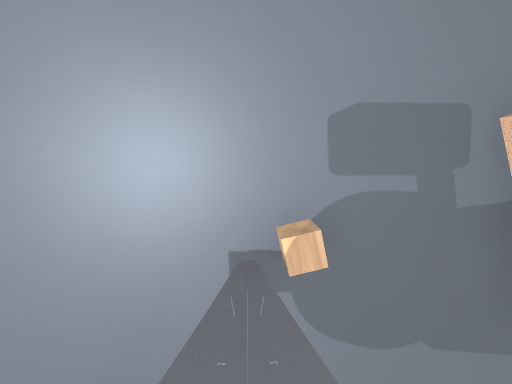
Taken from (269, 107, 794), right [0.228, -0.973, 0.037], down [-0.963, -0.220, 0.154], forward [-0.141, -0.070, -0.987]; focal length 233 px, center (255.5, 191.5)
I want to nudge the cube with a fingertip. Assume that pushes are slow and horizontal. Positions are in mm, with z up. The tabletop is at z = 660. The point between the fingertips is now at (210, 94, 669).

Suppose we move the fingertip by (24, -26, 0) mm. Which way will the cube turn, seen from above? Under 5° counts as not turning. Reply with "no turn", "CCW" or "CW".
CW

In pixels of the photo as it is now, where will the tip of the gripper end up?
(302, 232)

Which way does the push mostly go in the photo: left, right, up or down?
right
